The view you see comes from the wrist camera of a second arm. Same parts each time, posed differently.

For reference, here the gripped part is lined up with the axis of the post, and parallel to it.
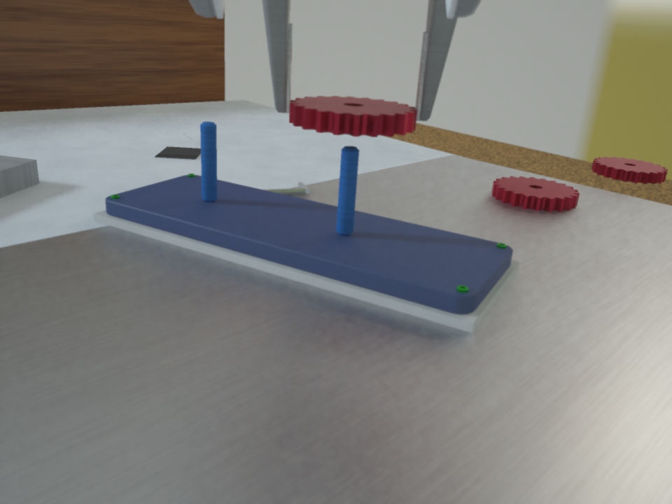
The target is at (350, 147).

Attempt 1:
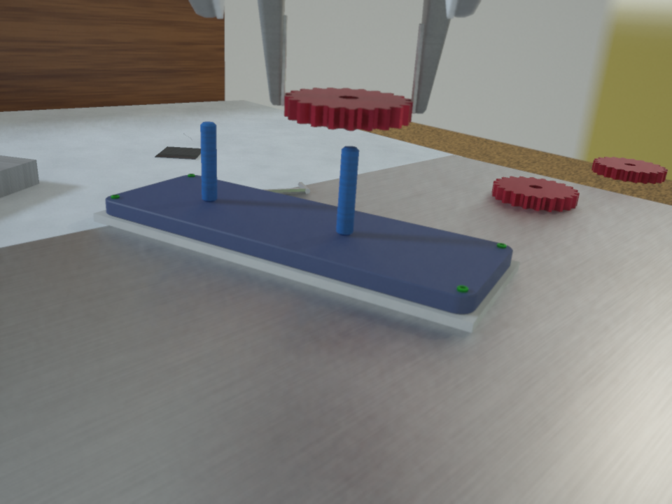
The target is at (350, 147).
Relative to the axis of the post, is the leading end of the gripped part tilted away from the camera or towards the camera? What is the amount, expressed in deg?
2 deg away
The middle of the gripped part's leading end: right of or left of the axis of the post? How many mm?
2.1 mm left
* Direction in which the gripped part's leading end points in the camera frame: [-0.05, 0.92, 0.39]
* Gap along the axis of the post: 12.6 mm

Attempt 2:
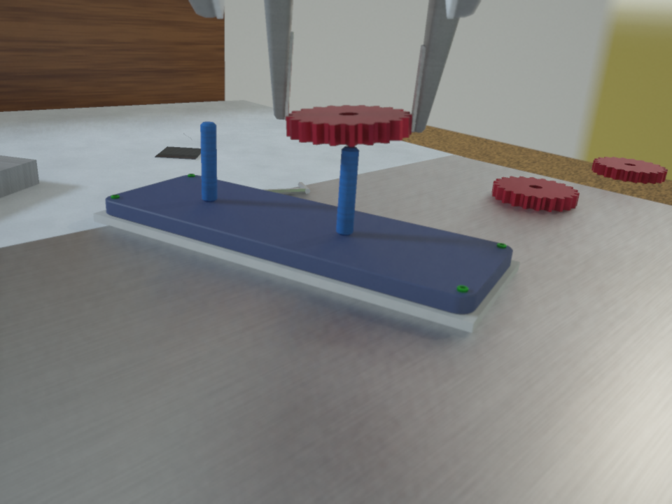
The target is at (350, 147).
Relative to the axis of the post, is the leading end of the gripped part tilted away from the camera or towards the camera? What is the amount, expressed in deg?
0 deg
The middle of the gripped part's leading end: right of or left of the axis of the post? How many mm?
1.1 mm left
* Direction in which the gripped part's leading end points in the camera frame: [0.01, 0.93, 0.37]
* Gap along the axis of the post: 5.5 mm

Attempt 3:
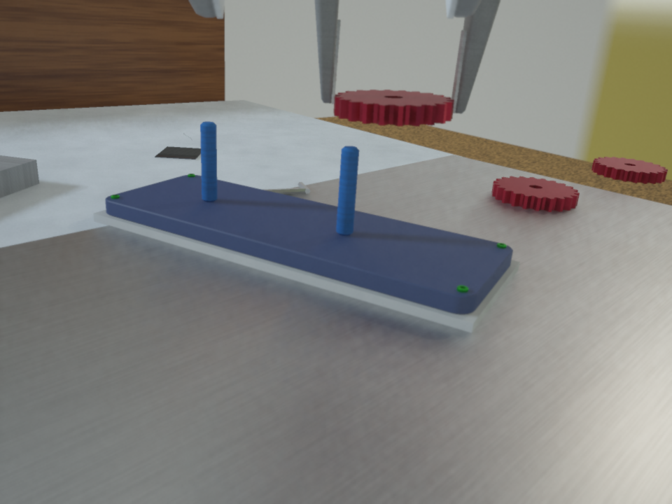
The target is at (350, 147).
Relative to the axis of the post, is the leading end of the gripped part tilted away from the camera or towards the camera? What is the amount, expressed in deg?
0 deg
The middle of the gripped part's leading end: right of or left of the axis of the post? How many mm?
17.2 mm right
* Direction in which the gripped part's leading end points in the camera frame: [-0.03, 0.93, 0.37]
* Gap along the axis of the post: 11.5 mm

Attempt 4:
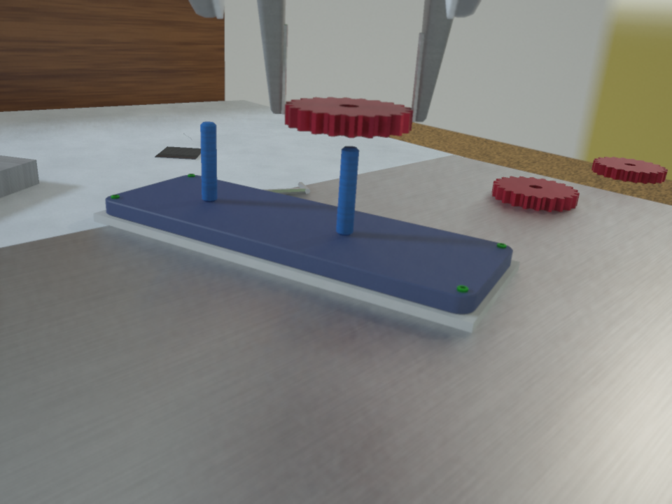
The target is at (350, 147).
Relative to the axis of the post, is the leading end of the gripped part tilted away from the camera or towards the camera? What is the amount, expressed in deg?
0 deg
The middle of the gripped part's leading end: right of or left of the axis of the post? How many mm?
1.7 mm left
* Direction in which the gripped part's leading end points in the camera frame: [-0.05, 0.93, 0.36]
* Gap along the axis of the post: 9.2 mm

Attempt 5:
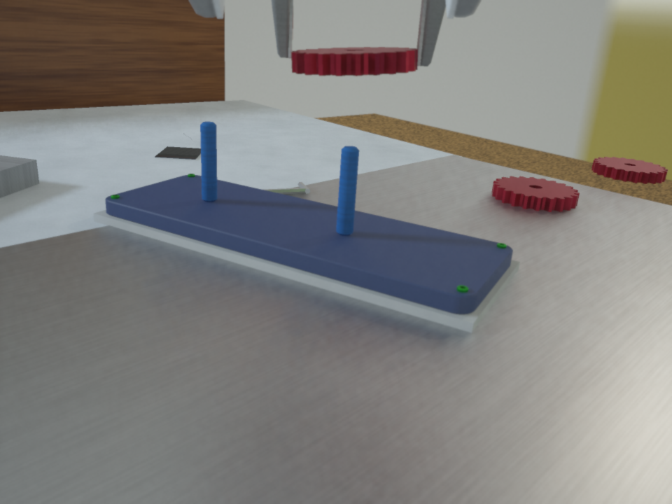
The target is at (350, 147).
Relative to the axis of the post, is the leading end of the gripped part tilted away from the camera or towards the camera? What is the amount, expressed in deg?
0 deg
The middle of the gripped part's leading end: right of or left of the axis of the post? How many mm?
0.6 mm left
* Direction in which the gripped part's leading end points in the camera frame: [0.02, 0.93, 0.36]
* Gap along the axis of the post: 30.7 mm

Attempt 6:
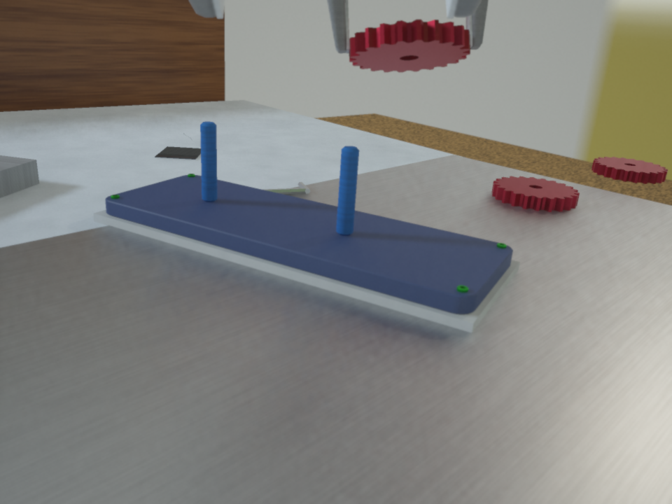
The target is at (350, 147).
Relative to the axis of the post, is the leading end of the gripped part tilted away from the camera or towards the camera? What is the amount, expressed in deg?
18 deg towards
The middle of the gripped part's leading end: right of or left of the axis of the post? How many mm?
22.1 mm right
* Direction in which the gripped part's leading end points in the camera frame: [0.03, 1.00, 0.05]
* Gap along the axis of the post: 36.4 mm

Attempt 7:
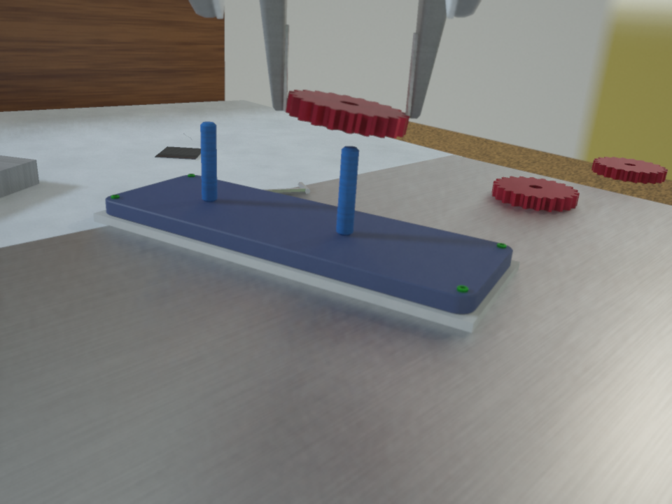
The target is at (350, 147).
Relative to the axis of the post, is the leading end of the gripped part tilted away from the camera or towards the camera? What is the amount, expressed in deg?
0 deg
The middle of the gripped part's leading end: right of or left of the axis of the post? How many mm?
2.8 mm left
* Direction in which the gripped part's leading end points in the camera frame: [-0.19, 0.91, 0.36]
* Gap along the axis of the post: 8.9 mm
